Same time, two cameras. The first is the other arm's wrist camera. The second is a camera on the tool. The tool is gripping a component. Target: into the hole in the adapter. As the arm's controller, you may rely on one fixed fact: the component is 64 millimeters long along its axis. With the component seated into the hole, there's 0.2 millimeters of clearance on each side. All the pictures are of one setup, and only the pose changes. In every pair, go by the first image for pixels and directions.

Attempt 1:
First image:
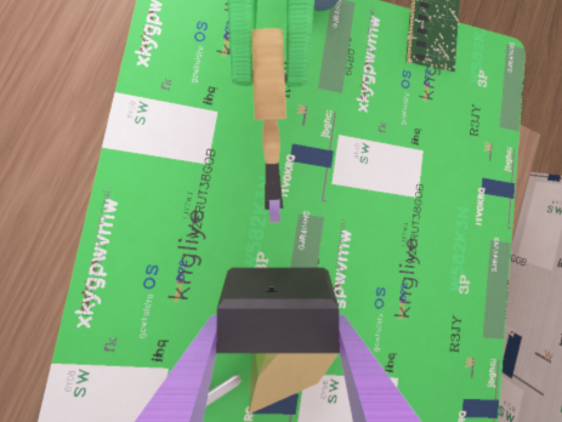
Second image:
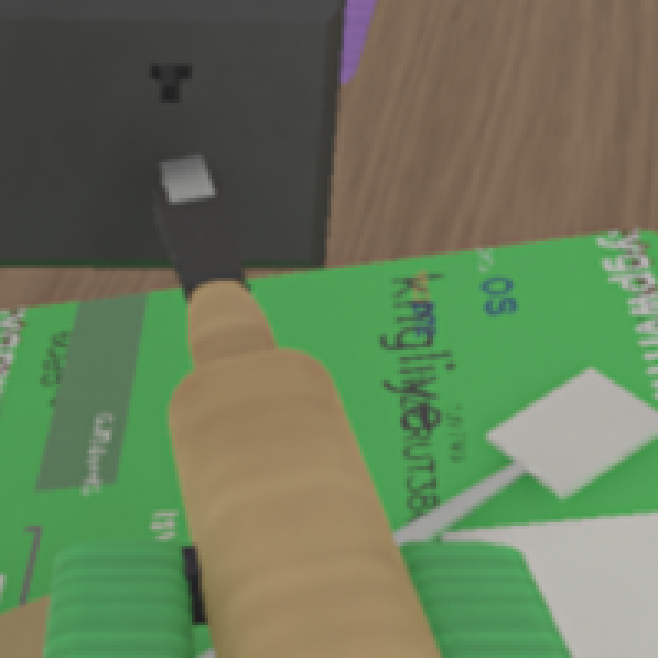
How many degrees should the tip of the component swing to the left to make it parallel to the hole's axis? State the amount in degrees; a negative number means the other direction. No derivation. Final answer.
2.2
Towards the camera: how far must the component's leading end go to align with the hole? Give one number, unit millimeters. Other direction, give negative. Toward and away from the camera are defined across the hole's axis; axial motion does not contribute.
-1.0
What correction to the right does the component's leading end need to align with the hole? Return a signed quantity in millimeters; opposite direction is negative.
-0.8
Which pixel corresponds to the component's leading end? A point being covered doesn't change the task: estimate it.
(274, 221)

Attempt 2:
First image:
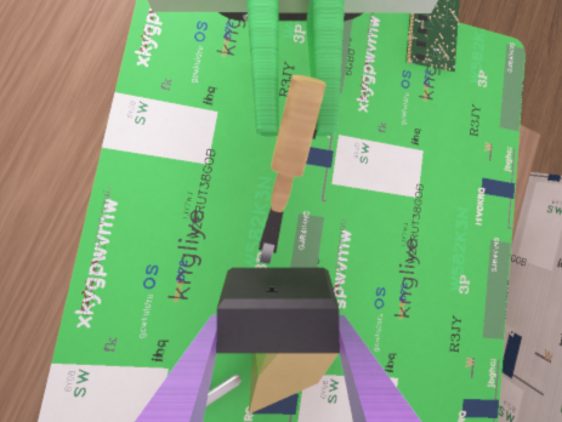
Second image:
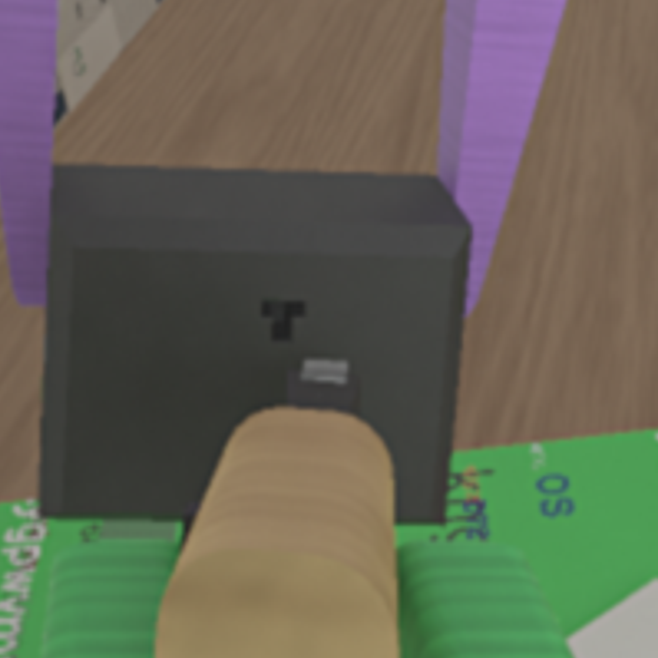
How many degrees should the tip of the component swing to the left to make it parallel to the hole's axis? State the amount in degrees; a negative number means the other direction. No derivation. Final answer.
-12.1
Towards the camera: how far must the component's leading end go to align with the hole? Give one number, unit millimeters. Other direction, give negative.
1.0
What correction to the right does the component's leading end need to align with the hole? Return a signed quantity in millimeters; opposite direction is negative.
2.4
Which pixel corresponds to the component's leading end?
(264, 259)

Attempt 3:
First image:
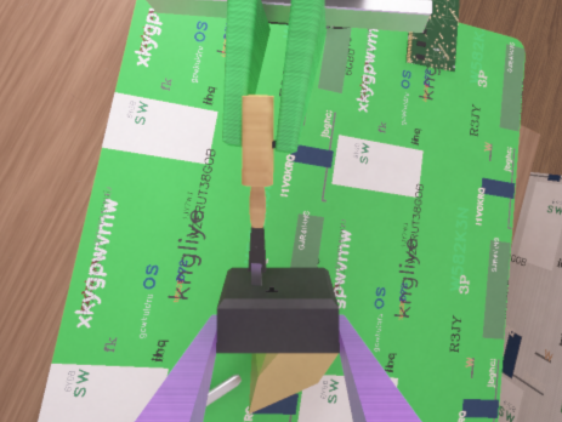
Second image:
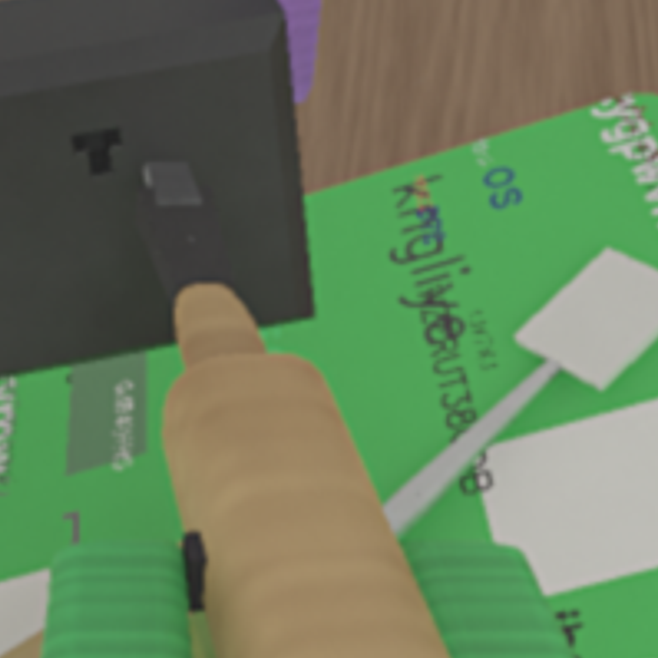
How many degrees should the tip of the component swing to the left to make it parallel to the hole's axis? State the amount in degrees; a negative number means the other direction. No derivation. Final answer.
-0.2
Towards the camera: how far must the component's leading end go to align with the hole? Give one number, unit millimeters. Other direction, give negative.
3.3
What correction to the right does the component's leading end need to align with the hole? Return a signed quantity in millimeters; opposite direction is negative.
5.0
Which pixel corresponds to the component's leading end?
(257, 283)

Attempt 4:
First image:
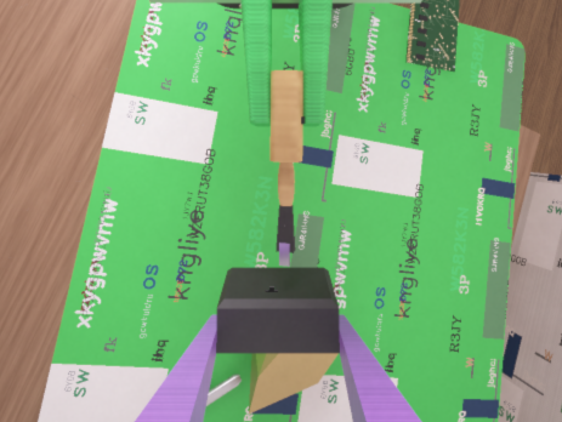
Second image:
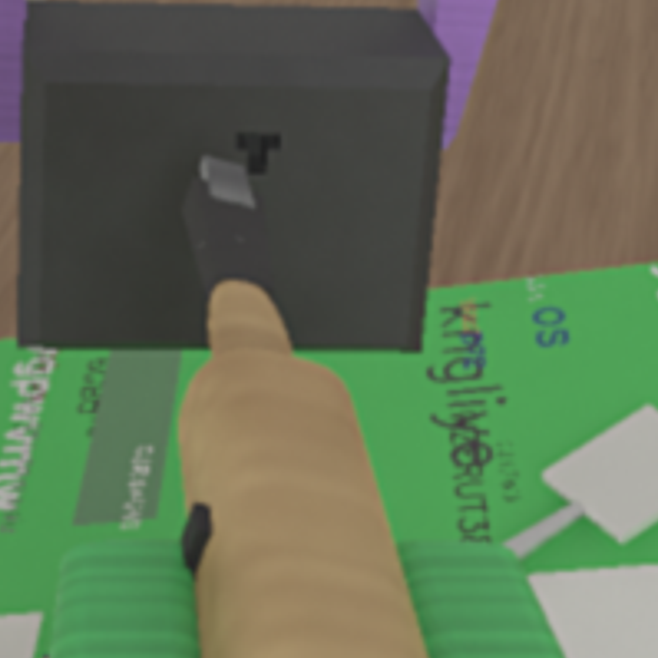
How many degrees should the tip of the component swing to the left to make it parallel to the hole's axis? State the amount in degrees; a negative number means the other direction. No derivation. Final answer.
-0.5
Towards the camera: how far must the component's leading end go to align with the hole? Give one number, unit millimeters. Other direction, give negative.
-1.8
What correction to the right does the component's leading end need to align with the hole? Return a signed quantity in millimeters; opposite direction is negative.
-4.6
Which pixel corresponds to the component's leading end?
(285, 264)

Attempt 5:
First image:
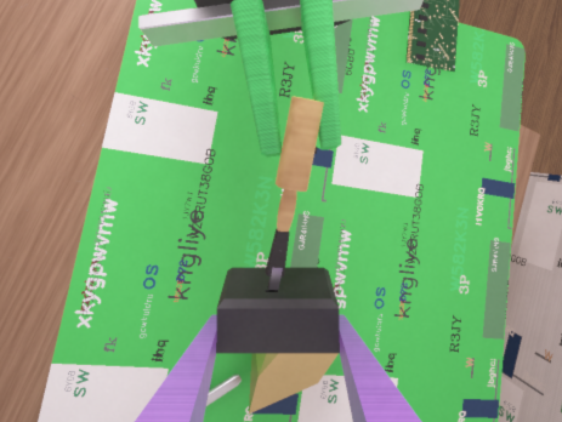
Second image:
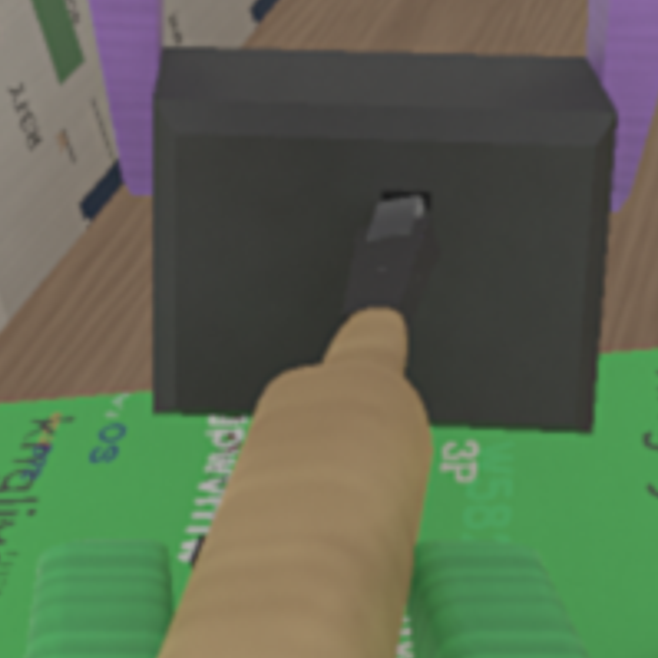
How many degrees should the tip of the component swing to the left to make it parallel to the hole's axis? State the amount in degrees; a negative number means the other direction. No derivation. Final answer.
-10.8
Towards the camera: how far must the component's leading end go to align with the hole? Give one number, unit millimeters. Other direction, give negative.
0.0
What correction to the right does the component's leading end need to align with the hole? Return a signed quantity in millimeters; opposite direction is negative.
-0.1
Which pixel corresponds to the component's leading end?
(271, 287)

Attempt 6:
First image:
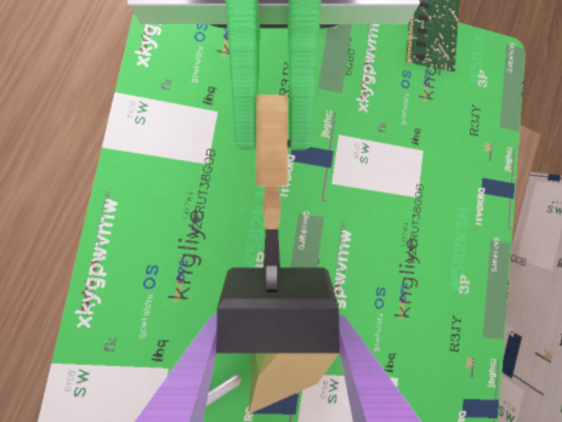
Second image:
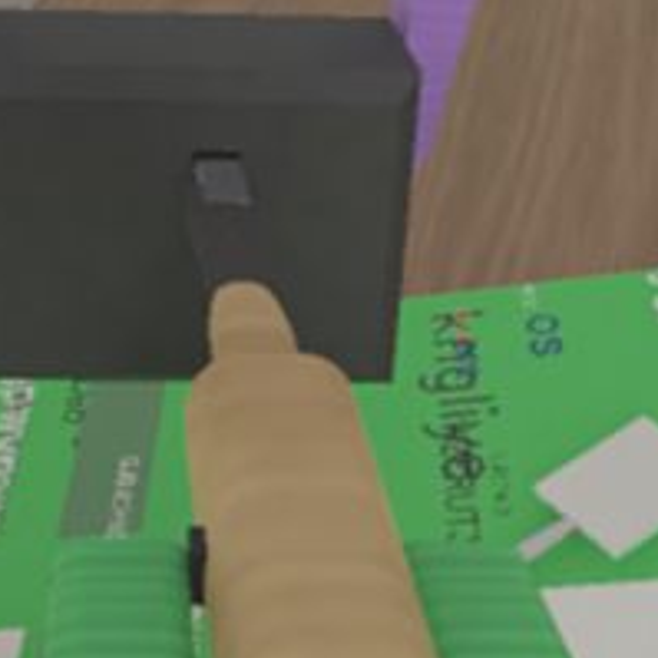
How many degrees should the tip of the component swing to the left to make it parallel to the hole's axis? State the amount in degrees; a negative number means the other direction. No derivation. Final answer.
0.0
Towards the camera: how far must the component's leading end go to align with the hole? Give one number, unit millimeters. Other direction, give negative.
0.0
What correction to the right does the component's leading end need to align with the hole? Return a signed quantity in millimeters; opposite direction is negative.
0.0
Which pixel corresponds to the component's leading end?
(271, 286)
